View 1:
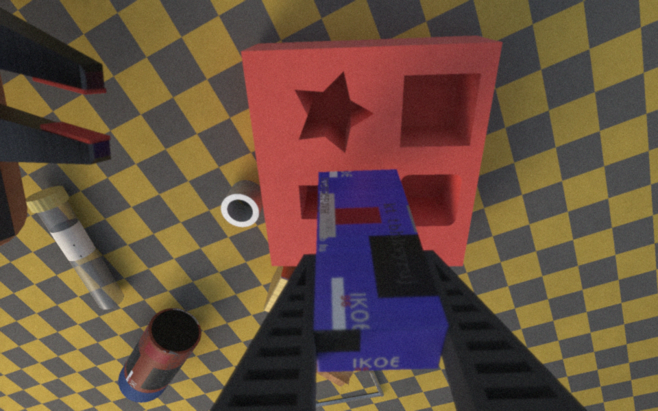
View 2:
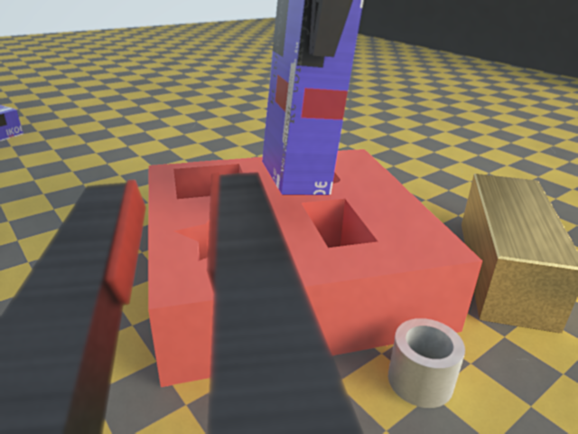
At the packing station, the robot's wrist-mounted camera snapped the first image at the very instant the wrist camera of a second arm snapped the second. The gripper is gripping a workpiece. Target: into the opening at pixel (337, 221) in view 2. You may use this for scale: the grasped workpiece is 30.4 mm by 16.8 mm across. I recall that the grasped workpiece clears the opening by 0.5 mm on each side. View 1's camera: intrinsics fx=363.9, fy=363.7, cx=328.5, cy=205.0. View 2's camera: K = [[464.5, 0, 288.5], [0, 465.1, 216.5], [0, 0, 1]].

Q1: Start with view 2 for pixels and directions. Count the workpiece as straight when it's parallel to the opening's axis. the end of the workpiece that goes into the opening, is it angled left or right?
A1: left

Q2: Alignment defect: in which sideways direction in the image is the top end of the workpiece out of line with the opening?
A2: Right

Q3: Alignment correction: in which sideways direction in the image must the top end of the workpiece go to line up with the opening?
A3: Left

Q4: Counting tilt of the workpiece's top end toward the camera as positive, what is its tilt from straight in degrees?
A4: -4.7°

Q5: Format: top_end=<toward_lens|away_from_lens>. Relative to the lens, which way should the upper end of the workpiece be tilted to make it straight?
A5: top_end=toward_lens

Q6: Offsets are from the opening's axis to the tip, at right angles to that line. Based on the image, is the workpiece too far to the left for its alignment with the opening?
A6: Yes

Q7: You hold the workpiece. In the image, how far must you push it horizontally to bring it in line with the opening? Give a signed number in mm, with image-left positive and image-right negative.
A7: -16 mm

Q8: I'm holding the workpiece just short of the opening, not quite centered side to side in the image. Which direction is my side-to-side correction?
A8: Rightward.

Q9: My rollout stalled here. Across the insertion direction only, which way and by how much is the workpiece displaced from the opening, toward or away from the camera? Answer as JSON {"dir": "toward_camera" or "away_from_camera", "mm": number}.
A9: {"dir": "away_from_camera", "mm": 5}

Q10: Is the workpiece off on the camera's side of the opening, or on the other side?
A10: the other side
